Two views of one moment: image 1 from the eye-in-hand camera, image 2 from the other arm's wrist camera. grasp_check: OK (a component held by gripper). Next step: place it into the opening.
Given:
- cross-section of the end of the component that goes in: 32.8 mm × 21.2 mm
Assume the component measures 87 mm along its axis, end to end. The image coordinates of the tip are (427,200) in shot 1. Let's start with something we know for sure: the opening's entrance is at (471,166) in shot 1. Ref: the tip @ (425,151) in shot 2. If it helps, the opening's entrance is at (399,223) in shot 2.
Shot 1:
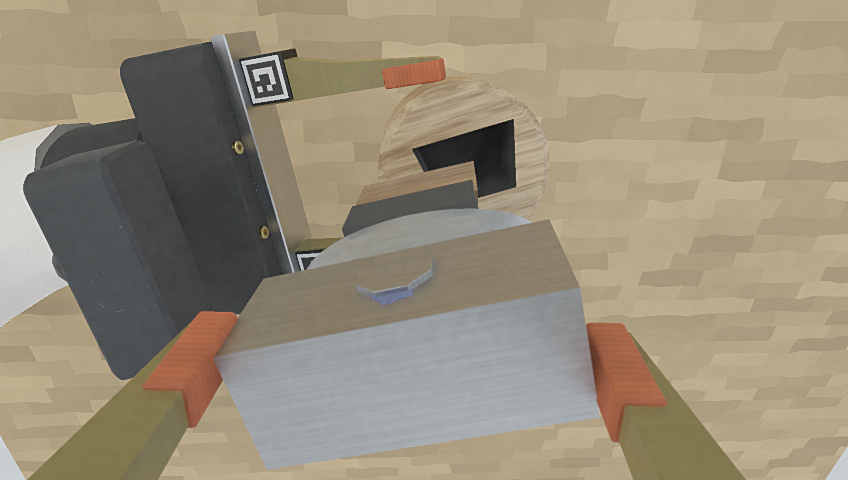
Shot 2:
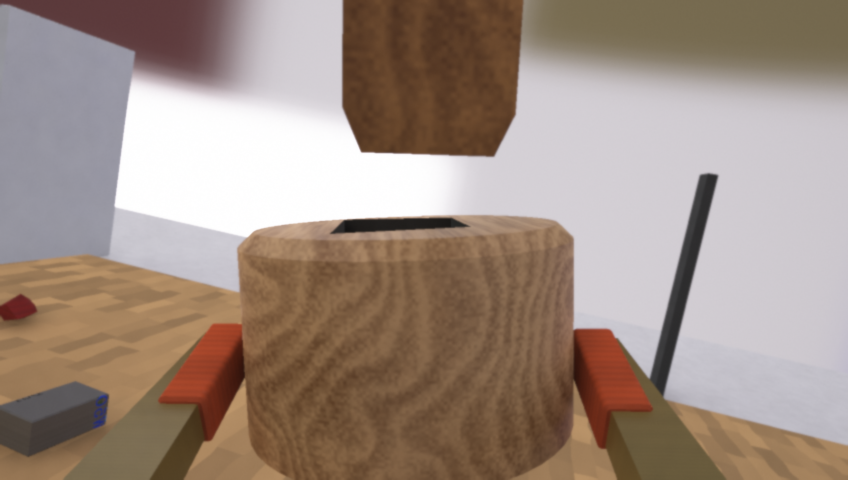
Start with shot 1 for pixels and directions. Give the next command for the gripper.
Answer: Tilt the component's back end 4° to the right and 5° toward the top of the picture, pivoting on its tip. Twist it 2° anticlockwise, as seen from its back end. Shift the component 15 mm to the right and 8 mm toward the top of the picture. Then slide it straight in.

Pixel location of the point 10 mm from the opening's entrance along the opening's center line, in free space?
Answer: (475,173)

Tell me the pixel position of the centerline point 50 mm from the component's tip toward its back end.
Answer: (419,277)

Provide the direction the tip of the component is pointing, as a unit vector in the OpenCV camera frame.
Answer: [0.04, -0.41, 0.91]

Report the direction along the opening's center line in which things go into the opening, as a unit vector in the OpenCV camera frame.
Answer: [-0.03, -0.34, 0.94]

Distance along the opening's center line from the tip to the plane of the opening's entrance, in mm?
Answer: 12 mm

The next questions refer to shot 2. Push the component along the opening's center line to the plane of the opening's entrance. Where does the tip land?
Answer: (427,230)

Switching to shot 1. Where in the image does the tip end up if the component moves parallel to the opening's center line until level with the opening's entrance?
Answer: (425,191)

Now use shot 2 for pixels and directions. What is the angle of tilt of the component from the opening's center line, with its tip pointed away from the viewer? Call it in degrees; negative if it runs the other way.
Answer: 5

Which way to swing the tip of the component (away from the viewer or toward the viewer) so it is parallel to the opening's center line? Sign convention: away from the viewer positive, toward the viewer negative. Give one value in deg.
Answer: -5
